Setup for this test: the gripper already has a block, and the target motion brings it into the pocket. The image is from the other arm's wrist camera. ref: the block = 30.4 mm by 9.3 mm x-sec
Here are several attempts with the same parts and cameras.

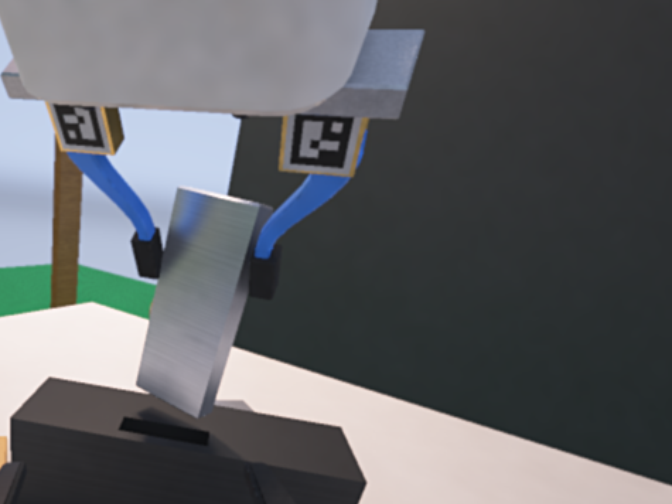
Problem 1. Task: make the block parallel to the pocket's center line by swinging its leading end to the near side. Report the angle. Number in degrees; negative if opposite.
0
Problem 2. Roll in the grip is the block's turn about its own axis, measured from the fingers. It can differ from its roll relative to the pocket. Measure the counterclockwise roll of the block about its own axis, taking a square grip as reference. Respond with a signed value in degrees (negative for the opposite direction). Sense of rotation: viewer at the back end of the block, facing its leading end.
-17
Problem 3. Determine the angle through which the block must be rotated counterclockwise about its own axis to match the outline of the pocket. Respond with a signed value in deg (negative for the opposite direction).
32
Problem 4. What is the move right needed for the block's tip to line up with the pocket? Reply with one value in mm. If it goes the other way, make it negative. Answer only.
-1
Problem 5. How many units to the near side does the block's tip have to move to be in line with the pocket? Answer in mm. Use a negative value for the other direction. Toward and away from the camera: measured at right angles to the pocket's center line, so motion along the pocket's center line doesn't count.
11

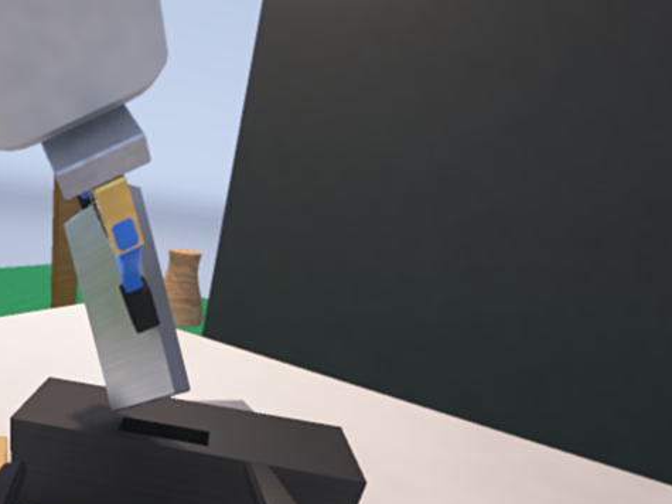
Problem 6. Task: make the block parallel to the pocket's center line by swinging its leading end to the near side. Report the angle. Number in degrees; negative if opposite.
-25
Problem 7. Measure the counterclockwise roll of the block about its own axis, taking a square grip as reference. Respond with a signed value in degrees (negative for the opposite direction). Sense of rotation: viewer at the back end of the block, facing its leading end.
35
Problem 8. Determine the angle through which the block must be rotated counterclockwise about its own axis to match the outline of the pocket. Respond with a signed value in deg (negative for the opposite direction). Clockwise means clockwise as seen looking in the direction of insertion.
31
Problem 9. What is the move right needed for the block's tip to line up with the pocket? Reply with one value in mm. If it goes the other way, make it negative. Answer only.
7
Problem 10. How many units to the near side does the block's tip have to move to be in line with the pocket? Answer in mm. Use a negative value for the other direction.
-1
